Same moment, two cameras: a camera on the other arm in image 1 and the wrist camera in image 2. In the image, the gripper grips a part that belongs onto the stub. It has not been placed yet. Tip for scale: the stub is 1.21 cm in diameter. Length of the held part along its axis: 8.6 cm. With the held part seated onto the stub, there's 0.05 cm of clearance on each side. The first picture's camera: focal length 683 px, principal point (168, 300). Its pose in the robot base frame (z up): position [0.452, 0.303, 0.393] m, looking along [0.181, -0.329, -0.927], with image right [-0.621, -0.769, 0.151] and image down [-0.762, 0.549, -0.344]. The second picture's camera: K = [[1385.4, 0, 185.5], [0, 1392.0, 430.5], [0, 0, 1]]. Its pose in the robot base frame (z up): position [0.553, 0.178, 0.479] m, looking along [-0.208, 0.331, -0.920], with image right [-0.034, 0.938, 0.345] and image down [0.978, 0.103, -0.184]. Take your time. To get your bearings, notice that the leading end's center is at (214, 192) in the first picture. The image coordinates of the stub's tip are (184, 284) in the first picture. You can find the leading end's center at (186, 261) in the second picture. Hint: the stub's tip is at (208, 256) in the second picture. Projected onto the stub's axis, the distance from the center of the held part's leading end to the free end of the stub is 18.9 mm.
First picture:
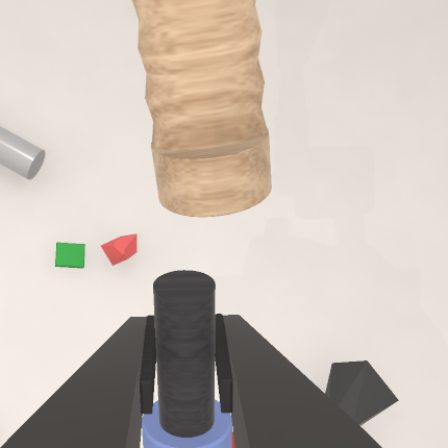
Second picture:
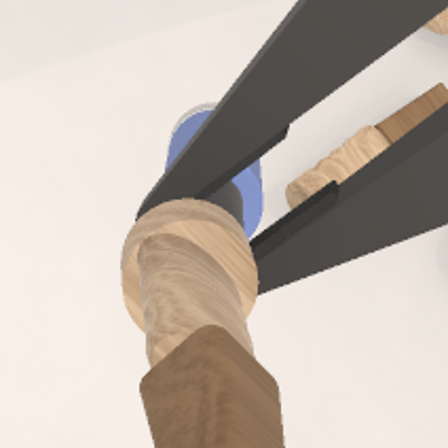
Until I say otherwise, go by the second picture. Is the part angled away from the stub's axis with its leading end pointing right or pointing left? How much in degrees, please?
left, 6°

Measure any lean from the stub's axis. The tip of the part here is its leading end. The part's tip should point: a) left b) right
b

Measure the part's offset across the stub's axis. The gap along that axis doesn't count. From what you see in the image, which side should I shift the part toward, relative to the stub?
The right

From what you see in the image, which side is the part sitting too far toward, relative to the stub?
The left

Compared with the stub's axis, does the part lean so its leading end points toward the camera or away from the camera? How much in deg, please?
toward, 3°

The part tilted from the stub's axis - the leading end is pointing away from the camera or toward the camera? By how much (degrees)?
toward, 3°

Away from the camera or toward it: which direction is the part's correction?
Away from the camera.

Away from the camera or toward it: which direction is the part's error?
Toward the camera.
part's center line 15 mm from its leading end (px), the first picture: (206, 109)
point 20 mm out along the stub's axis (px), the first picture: (182, 186)
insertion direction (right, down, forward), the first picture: [0.03, 0.87, 0.50]
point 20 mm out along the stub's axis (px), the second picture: (206, 294)
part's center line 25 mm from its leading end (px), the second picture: (197, 324)
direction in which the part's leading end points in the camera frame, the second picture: [-0.06, -0.45, 0.89]
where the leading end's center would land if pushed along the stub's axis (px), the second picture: (189, 228)
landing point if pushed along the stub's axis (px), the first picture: (214, 285)

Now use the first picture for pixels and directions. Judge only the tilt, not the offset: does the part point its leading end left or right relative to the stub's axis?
right

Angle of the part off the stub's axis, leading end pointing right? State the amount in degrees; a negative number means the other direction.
+6

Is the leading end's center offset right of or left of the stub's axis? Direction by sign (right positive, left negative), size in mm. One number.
+5.8

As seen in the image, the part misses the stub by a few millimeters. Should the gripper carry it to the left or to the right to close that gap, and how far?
To the left, 5.8 mm
